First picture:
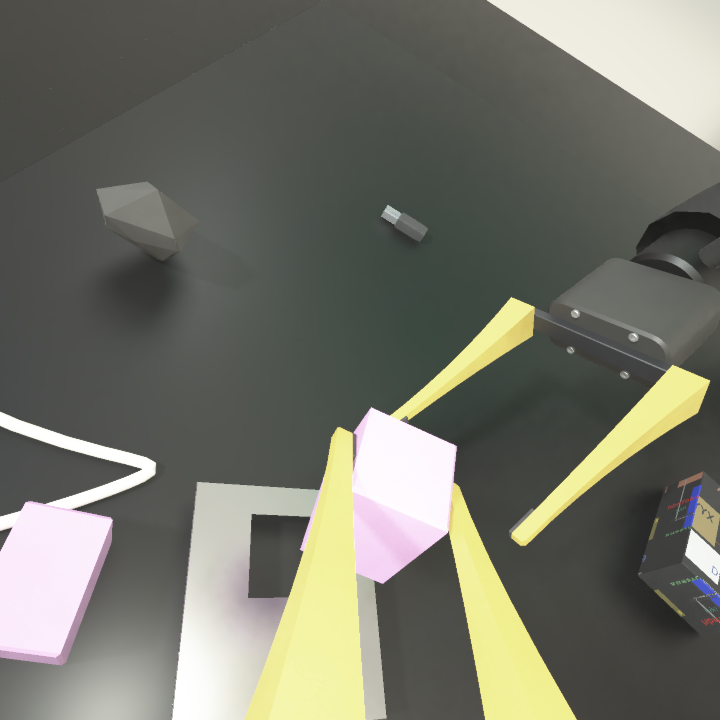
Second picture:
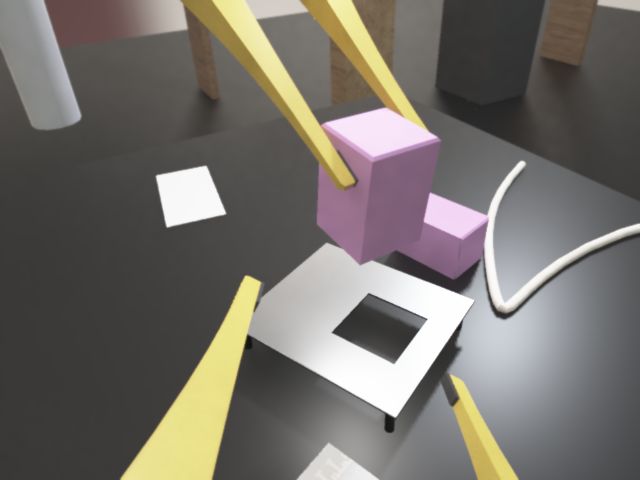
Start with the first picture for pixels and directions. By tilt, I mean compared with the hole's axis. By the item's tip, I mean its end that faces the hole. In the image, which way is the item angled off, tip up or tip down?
Tip down

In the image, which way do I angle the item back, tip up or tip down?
Tip up

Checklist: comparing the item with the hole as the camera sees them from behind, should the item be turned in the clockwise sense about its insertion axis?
No

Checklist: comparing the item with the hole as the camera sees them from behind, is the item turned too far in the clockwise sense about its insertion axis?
Yes

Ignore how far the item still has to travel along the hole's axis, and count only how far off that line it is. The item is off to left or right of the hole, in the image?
Right

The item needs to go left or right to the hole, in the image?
Left

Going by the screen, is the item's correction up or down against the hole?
The correction is up on the screen.

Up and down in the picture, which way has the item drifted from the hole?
Down
